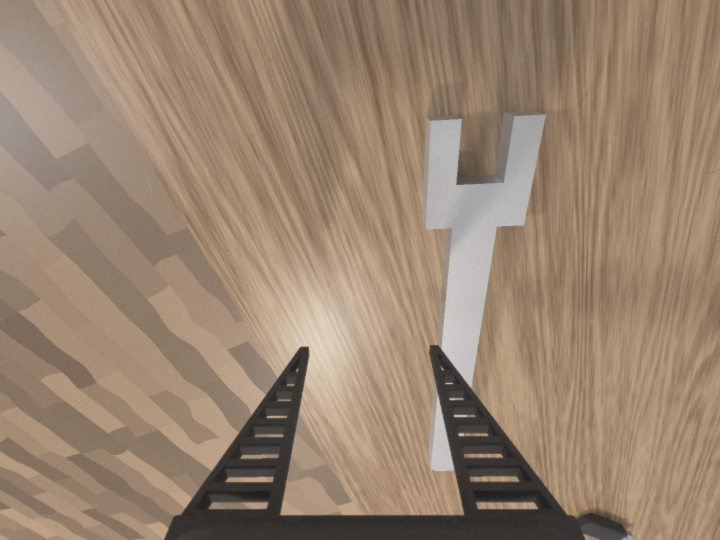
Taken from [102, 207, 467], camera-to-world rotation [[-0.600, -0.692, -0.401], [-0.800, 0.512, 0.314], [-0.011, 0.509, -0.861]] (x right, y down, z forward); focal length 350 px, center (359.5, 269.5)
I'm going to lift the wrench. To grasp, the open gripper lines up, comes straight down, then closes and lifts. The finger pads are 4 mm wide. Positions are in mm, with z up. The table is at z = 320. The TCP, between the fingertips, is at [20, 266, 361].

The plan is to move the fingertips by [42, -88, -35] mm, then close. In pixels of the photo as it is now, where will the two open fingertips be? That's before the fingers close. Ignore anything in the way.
[427, 110] and [562, 106]

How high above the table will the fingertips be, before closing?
6 mm

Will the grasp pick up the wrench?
No
